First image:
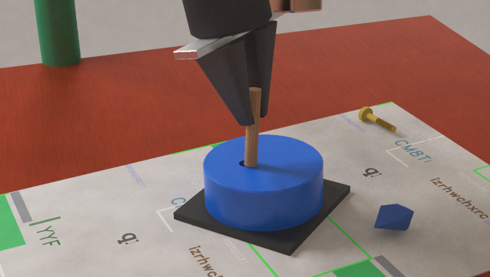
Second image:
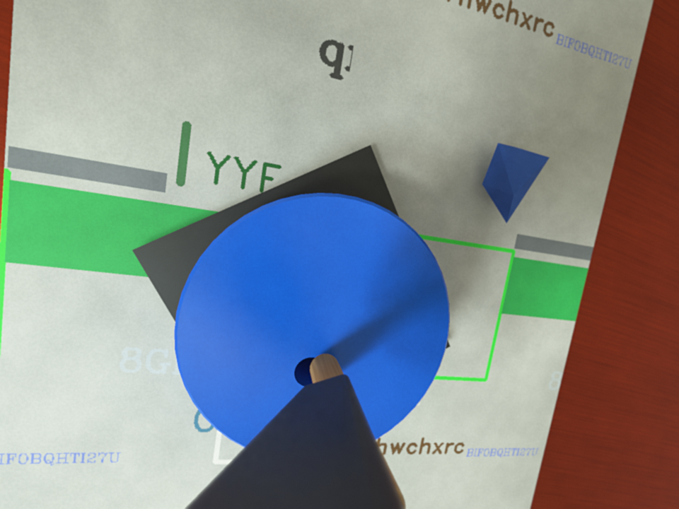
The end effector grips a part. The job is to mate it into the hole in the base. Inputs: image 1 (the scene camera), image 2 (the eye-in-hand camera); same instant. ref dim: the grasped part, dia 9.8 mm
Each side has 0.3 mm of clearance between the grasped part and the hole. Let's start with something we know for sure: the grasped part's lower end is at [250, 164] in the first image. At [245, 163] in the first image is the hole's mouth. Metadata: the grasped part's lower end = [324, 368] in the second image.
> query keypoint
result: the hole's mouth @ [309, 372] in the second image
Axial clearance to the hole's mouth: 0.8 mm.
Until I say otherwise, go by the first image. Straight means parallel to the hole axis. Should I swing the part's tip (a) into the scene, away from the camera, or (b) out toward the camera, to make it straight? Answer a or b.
a
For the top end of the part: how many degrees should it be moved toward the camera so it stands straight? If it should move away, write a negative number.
+6°
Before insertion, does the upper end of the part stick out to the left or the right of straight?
right
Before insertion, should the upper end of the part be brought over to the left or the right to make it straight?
left
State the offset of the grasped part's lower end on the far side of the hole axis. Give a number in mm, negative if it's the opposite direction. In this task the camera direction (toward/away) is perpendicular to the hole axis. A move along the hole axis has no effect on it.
-3
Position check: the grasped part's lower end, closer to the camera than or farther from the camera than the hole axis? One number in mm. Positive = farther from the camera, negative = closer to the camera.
-3
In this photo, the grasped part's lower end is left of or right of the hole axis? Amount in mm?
4 mm right
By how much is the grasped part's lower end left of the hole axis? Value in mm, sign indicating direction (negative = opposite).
-4
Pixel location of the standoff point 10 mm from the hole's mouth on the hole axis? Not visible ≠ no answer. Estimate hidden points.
[245, 151]
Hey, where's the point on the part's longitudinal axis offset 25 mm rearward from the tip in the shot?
[252, 134]
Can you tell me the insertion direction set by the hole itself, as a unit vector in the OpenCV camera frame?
[0.03, 0.89, 0.46]
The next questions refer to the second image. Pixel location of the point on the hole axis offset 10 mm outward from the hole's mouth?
[314, 388]
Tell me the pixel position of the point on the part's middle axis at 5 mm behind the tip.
[326, 373]
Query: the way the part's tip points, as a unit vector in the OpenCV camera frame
[-0.18, -0.02, 0.98]
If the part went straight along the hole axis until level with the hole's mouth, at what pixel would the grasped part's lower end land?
[324, 367]
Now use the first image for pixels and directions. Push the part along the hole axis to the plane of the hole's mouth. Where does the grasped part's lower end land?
[250, 165]
